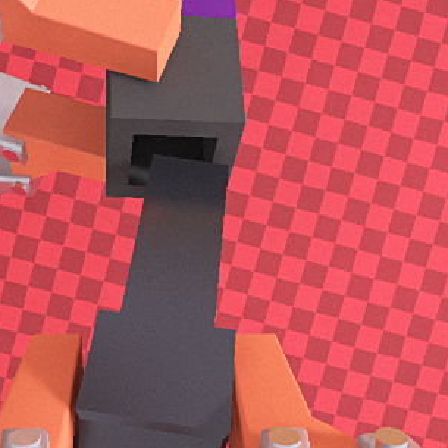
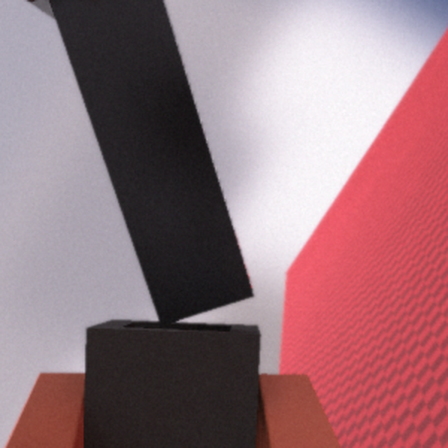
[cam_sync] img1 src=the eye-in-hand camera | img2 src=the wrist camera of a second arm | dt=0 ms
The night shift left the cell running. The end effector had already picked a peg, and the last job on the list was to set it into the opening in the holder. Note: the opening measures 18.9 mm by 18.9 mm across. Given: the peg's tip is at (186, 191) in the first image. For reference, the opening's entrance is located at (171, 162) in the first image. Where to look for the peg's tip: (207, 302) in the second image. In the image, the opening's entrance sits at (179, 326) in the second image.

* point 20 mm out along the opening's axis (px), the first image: (174, 236)
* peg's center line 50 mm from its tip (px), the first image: (164, 339)
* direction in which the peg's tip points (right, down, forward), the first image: [0.11, -0.71, 0.70]
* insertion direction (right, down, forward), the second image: [-0.03, 0.99, 0.14]
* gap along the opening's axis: 4.5 mm
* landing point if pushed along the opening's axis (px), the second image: (206, 326)
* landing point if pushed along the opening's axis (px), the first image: (185, 175)
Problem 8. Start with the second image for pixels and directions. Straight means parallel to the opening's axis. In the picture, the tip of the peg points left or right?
right
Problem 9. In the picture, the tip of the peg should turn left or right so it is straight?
left
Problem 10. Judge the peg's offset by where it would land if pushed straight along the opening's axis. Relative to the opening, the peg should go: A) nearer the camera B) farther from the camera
A
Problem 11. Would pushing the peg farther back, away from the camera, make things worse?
Yes
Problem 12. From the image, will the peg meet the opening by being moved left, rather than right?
Yes
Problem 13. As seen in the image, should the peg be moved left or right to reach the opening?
Left
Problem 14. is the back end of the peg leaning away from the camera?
no
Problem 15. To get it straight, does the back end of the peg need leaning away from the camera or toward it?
Away from the camera
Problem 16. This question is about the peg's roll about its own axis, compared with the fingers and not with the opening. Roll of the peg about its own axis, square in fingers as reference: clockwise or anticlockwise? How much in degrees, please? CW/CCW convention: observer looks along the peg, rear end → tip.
clockwise, 6°
